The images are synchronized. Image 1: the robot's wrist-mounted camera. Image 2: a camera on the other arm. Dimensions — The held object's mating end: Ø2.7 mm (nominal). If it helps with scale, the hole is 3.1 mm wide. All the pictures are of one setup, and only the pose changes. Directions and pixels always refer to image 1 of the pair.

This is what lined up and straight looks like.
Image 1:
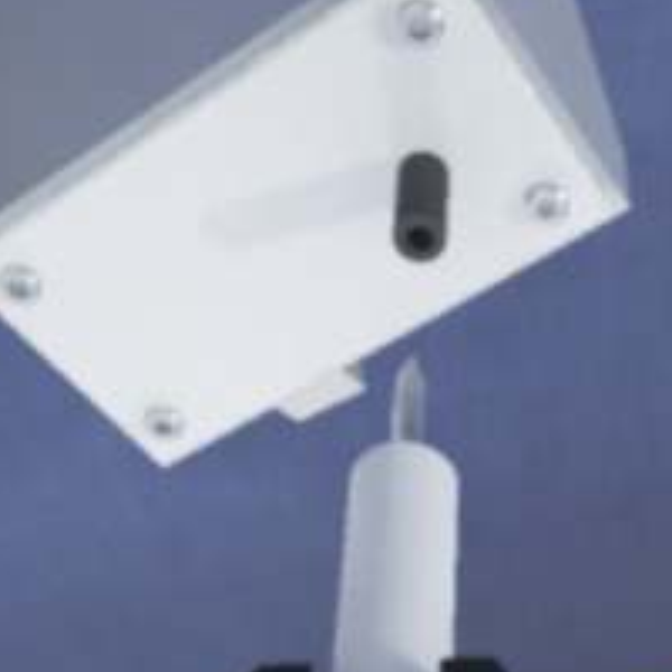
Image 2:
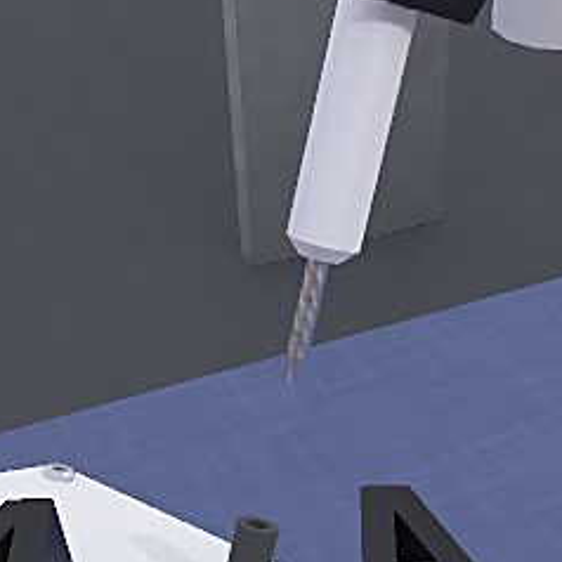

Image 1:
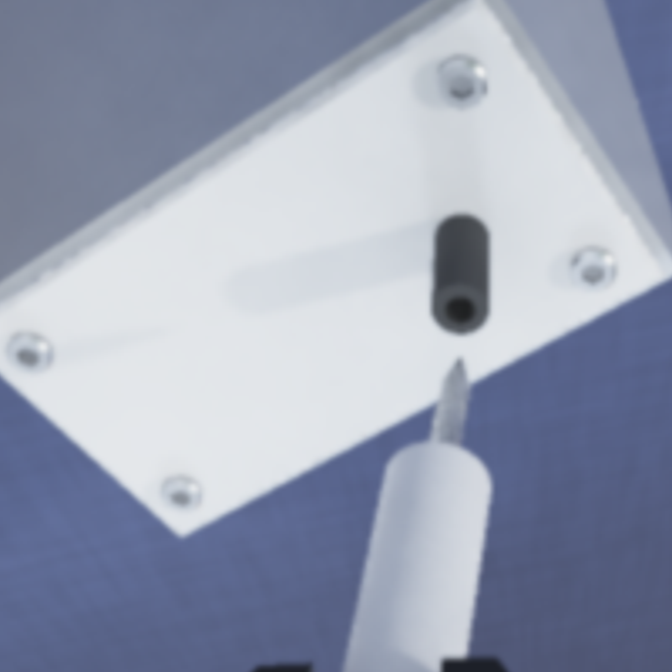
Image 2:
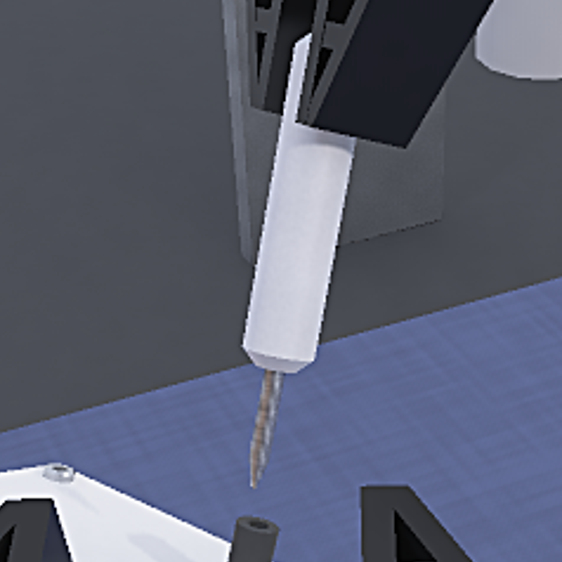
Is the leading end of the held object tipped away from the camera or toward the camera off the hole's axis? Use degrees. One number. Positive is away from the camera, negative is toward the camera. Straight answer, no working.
-1
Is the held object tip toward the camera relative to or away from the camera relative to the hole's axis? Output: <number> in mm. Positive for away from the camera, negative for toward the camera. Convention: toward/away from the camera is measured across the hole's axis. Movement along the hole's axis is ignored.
1.8
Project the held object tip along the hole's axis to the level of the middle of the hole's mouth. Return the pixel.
[461, 326]
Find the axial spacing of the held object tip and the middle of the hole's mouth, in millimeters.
5.0 mm

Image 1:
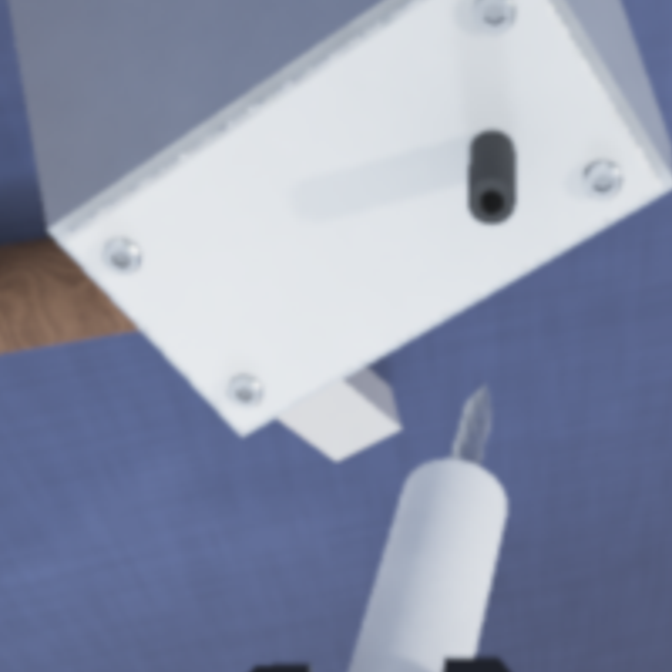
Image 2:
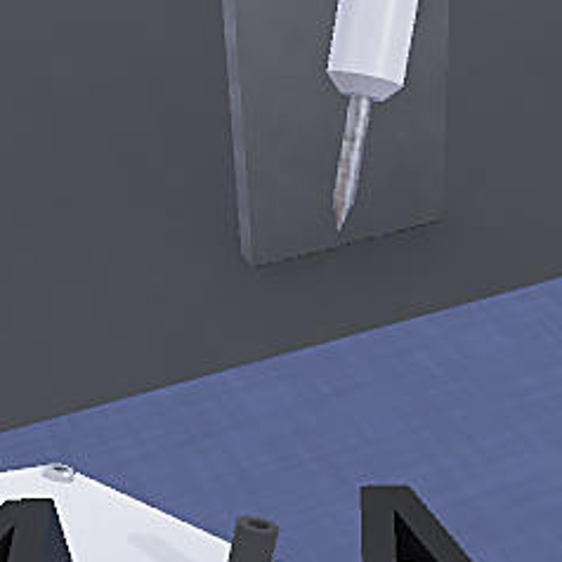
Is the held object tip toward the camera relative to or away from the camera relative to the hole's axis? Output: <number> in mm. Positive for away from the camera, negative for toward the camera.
-1.8
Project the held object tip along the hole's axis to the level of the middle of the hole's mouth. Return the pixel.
[489, 188]
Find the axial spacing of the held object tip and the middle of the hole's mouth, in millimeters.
40.1 mm

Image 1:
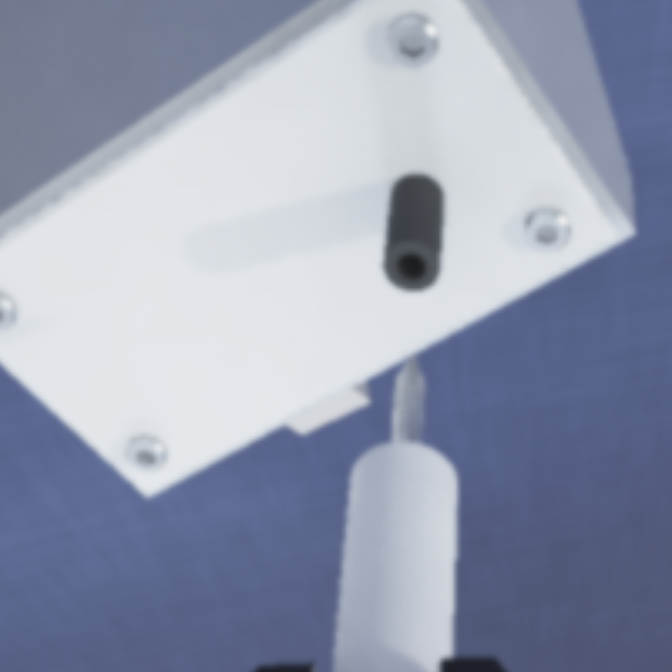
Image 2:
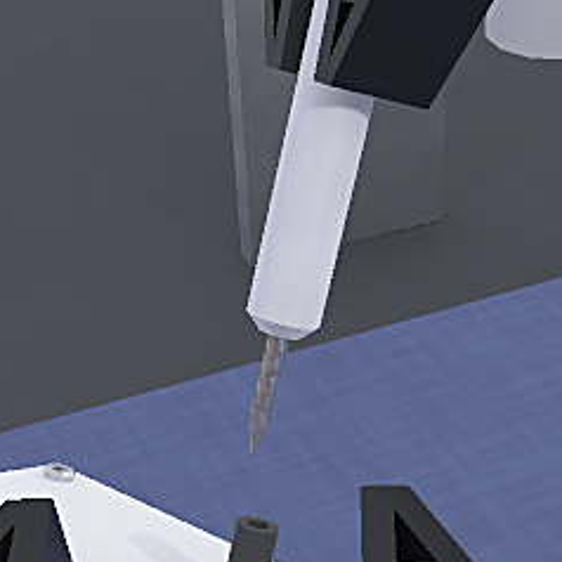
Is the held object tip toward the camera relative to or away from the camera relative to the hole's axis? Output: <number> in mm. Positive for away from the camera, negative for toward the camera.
3.3
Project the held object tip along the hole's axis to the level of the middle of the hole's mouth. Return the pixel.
[417, 296]
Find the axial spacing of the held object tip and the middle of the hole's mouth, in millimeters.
10.0 mm

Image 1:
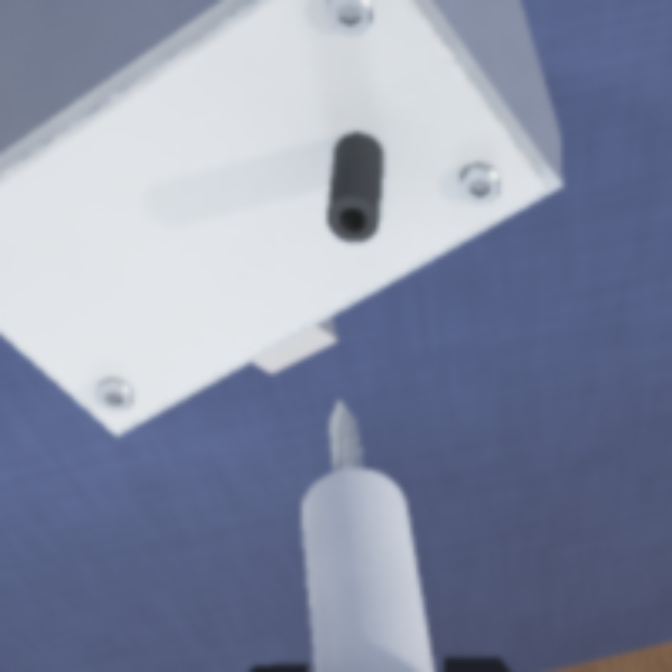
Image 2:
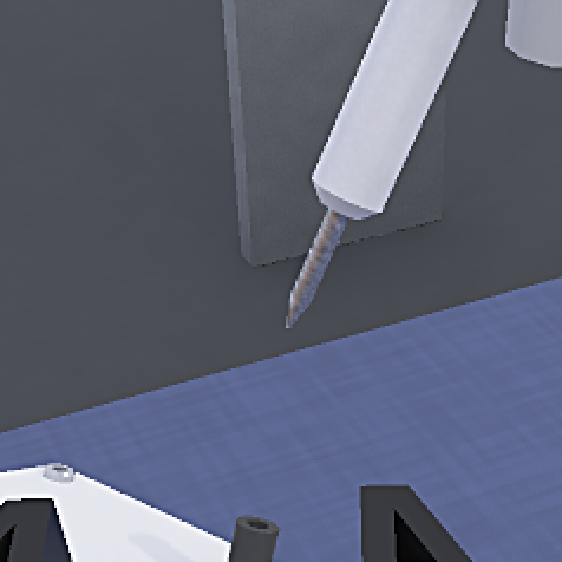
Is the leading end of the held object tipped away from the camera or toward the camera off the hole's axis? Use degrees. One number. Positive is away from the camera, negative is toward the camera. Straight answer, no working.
9
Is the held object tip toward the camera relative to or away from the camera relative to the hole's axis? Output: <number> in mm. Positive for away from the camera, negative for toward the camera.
2.2
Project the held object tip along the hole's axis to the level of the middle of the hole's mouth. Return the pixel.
[355, 238]
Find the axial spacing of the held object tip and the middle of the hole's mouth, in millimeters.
27.0 mm
